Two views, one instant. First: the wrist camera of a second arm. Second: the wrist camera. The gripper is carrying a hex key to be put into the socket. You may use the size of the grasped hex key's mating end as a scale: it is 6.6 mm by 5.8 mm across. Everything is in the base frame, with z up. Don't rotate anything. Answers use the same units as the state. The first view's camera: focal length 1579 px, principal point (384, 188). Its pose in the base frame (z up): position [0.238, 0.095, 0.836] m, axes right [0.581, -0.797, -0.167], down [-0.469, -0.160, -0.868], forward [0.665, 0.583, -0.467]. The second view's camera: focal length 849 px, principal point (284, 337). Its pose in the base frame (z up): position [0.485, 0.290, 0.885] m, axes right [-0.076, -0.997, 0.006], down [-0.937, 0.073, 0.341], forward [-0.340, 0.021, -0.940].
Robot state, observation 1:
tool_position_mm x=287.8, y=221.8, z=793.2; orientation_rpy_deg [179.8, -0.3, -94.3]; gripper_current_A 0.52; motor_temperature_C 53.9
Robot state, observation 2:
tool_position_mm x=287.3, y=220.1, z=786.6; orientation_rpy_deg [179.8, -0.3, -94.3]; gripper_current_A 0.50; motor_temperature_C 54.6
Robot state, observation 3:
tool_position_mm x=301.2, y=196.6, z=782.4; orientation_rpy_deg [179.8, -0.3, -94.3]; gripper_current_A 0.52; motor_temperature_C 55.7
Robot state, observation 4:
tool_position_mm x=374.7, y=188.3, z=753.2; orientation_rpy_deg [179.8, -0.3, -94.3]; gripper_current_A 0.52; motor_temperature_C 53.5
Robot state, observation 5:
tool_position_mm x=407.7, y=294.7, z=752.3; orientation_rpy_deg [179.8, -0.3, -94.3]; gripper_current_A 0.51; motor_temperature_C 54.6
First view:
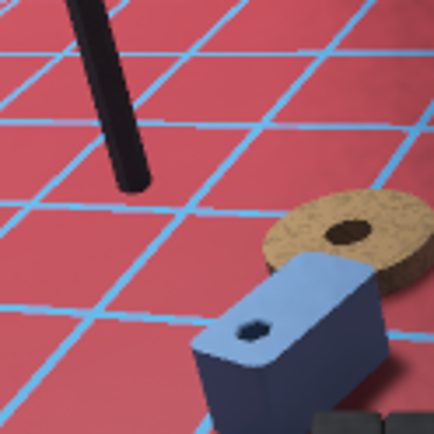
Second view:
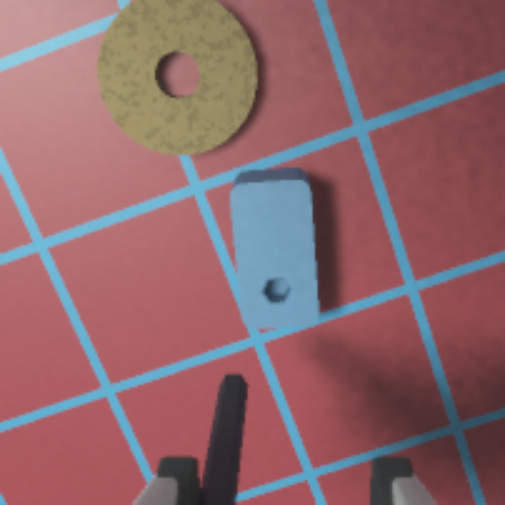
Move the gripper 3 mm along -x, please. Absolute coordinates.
x=404.7, y=294.7, z=752.3
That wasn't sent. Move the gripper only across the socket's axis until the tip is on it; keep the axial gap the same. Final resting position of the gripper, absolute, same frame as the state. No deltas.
x=418.3, y=284.1, z=752.3
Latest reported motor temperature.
54.6 C
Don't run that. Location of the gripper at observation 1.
x=287.8, y=221.8, z=793.2
